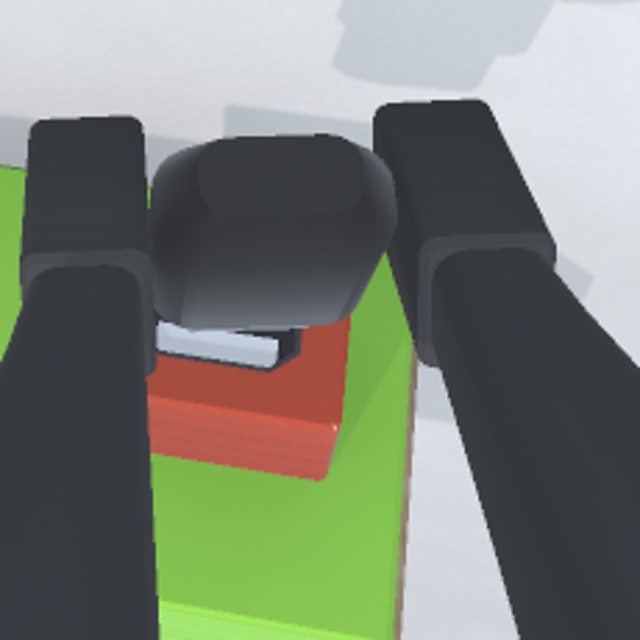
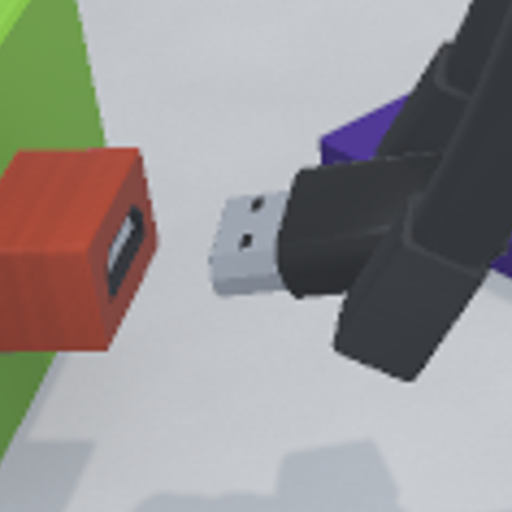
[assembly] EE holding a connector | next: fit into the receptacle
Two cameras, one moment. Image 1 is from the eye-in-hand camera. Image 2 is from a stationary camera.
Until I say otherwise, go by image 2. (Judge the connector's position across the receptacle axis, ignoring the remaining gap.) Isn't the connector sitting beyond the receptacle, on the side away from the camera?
No
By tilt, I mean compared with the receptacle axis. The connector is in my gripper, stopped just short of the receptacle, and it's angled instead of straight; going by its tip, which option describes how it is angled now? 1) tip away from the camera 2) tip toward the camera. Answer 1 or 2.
1
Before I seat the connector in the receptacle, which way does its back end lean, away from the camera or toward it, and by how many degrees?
Toward the camera, by 6 degrees.
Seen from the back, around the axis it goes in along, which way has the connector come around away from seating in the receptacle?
Counterclockwise
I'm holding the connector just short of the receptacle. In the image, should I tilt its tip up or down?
Up
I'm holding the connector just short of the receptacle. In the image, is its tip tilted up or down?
Down
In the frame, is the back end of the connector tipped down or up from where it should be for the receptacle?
up
